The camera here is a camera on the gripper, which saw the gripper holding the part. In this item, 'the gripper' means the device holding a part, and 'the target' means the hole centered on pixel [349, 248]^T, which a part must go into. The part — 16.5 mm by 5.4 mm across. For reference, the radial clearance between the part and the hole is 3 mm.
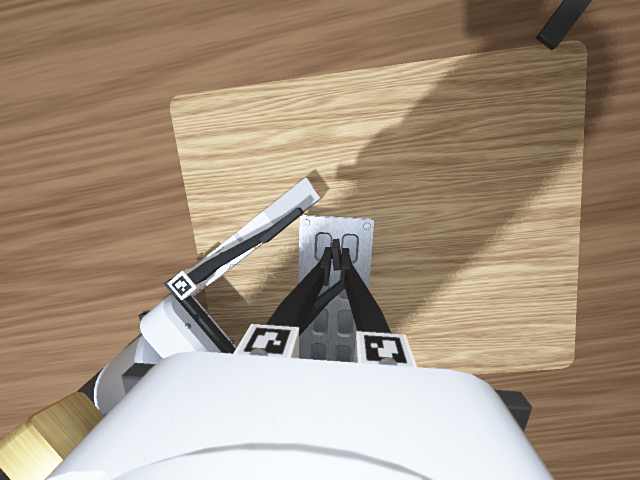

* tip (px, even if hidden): (337, 248)
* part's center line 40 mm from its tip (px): (336, 259)
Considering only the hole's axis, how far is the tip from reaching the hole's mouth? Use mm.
Unclear when looking along the axis: probably 0 to 8 mm. A look from the side would settle it.
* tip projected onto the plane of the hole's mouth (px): (337, 248)
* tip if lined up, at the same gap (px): (349, 249)
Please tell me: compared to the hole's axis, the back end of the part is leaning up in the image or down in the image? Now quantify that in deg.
down, 0.2°
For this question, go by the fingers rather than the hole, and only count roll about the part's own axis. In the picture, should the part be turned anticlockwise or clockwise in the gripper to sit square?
clockwise
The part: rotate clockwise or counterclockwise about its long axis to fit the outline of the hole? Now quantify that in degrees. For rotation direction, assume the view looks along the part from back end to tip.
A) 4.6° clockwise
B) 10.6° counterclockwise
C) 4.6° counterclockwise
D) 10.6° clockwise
D
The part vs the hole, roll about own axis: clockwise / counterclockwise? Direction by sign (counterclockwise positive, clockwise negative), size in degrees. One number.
10.6
